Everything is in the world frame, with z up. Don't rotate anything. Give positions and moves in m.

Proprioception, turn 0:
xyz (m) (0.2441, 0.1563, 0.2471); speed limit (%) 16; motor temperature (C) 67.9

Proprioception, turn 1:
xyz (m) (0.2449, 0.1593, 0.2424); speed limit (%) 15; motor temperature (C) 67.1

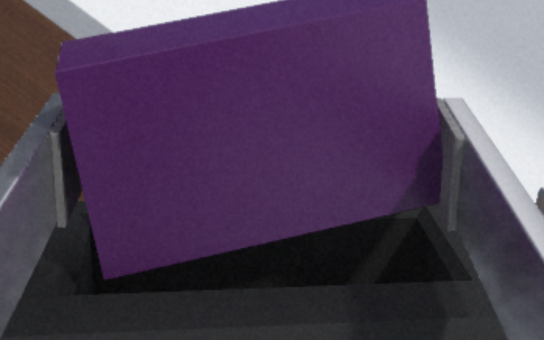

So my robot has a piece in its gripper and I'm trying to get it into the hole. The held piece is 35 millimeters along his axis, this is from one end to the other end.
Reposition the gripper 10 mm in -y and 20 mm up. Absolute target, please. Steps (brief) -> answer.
Now at (0.2449, 0.1593, 0.2424)
Move by (0.0000, -0.0100, 0.0200)
x: 0.2449 + 0.0000 = 0.2449
y: 0.1593 - 0.0100 = 0.1493
z: 0.2424 + 0.0200 = 0.2624
=> (0.2449, 0.1493, 0.2624)

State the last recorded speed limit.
15%

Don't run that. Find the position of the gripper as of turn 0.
(0.2441, 0.1563, 0.2471)
